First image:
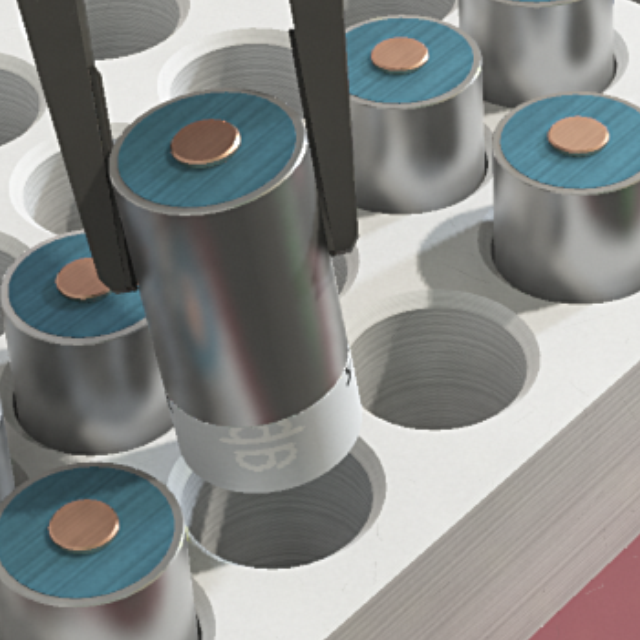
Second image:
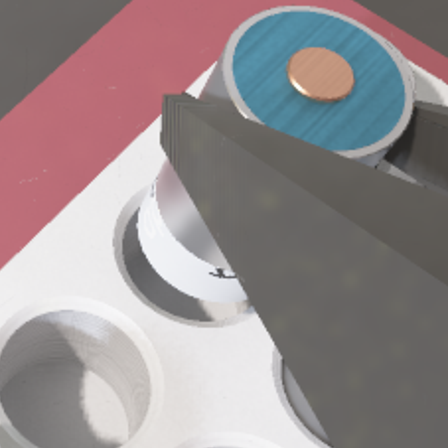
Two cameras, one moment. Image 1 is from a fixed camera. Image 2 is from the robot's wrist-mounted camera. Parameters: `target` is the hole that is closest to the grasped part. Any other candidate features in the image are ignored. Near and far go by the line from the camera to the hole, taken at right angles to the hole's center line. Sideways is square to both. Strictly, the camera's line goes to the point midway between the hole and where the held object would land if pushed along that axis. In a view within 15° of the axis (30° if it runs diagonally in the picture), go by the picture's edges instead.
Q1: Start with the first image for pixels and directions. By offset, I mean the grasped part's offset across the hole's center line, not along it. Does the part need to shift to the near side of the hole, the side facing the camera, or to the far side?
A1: near

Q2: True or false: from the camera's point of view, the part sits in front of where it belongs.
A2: False
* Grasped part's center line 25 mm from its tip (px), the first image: (239, 292)
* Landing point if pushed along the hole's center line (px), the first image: (274, 478)
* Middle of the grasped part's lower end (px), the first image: (270, 426)
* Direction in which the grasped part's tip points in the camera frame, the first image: [0.19, 0.81, 0.56]

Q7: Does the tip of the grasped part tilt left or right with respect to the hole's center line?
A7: Right

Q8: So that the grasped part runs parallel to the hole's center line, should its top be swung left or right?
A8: Right
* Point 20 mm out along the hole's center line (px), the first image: (266, 382)
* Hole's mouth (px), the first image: (275, 488)
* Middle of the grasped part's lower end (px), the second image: (210, 235)
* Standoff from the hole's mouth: 10 mm
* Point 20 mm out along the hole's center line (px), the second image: (220, 199)
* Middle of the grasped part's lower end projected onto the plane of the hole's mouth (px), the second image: (200, 258)

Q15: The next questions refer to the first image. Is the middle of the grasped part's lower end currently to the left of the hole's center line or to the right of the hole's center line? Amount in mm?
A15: 0 mm
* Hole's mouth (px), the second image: (198, 248)
